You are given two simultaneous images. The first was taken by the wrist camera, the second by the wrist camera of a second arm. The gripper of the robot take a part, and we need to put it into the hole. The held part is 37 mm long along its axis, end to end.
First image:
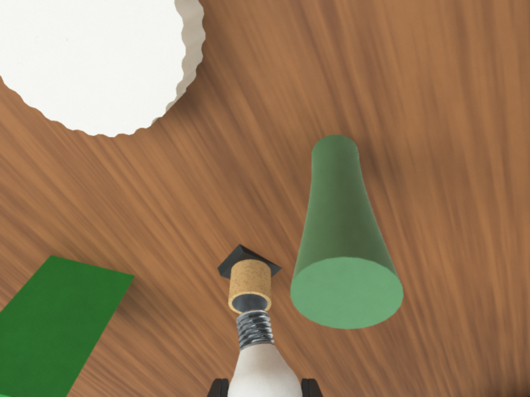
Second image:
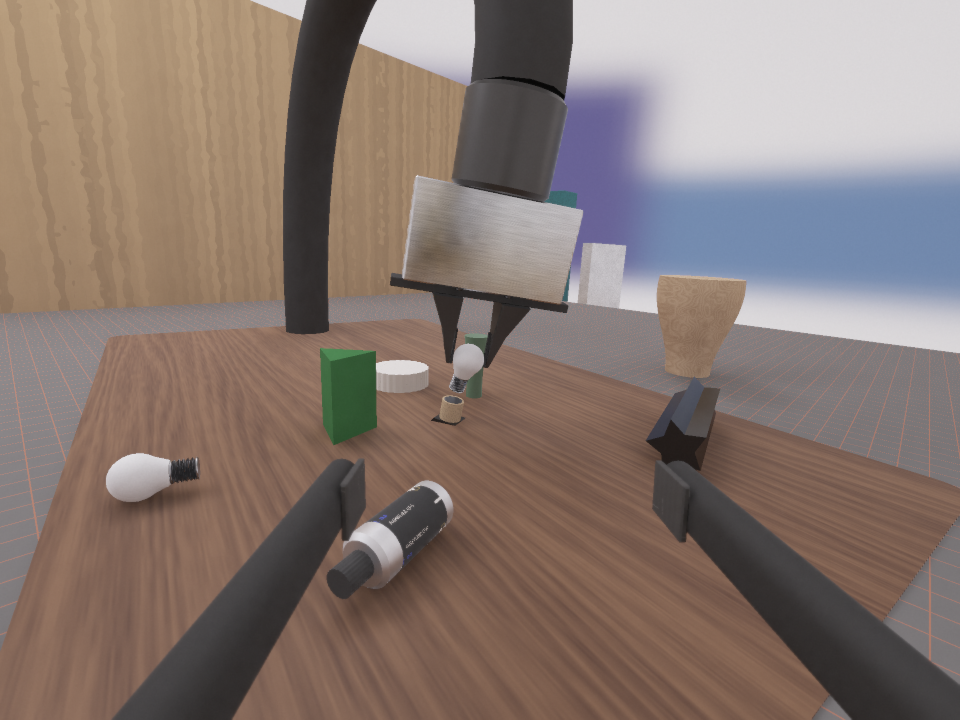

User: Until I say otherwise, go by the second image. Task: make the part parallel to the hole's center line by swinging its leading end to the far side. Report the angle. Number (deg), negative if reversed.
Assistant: -5
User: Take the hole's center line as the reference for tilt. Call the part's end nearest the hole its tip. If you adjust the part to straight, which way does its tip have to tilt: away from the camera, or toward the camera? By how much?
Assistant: Toward the camera, 5 degrees
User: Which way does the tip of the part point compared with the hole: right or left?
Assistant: Left
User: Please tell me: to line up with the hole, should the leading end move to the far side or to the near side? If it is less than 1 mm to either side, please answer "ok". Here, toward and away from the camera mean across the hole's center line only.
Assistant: Near side
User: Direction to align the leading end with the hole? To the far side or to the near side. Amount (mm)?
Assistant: Near side, 4.0 mm
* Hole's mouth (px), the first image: (249, 303)
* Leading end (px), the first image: (252, 316)
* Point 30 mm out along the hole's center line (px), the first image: (246, 389)
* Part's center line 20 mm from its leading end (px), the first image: (261, 376)
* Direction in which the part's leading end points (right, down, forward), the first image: [-0.17, -0.73, 0.66]
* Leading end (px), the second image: (456, 389)
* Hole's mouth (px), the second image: (453, 399)
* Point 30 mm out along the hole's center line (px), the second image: (460, 362)
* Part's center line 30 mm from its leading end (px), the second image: (470, 354)
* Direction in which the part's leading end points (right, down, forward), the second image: [-0.36, 0.86, 0.36]
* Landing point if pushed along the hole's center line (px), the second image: (454, 398)
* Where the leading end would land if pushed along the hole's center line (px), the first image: (253, 298)
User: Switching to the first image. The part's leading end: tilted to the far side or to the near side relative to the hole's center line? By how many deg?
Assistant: Near side, 6°
